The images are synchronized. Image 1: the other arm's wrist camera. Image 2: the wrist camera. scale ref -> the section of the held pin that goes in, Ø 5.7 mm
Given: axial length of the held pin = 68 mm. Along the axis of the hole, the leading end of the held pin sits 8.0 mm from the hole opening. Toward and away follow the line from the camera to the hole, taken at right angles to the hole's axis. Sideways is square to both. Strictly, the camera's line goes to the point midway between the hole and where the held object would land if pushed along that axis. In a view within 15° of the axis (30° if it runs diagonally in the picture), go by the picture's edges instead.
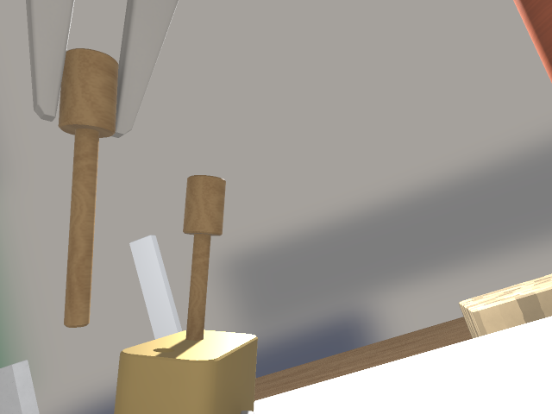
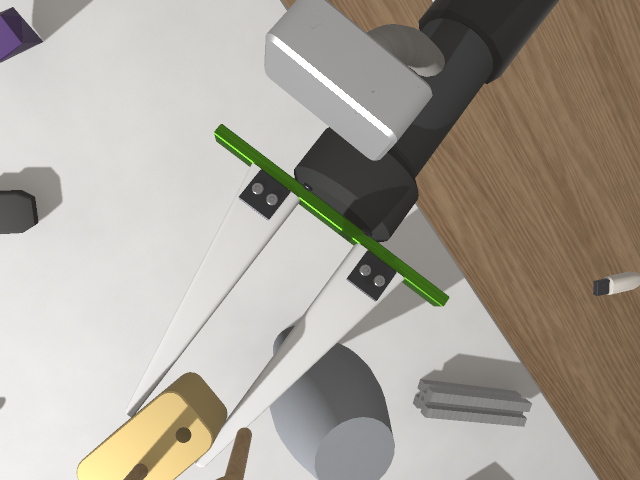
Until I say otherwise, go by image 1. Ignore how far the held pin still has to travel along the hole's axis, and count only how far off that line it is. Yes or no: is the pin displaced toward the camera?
Yes
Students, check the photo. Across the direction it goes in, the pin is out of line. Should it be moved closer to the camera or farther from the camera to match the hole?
Farther
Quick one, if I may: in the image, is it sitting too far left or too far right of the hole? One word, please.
left
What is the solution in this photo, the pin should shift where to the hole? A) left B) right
B
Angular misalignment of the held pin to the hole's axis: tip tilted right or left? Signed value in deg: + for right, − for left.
+3
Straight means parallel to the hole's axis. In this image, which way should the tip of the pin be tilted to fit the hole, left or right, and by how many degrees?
Left, 3 degrees
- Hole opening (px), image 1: [164, 350]
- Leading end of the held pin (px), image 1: [76, 326]
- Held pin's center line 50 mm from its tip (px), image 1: [87, 126]
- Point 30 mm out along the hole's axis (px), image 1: [173, 243]
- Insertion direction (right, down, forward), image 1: [-0.05, 0.99, -0.14]
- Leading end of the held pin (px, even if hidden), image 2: [244, 434]
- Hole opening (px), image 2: [183, 435]
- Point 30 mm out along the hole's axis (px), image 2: [158, 469]
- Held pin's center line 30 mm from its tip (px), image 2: [235, 470]
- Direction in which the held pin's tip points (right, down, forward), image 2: [-0.08, 0.03, 1.00]
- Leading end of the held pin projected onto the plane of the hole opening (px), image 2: [247, 427]
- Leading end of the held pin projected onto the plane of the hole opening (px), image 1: [72, 360]
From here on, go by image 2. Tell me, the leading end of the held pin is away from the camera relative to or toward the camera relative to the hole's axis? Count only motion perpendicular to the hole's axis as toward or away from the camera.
Toward
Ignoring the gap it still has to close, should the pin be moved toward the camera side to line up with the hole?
No
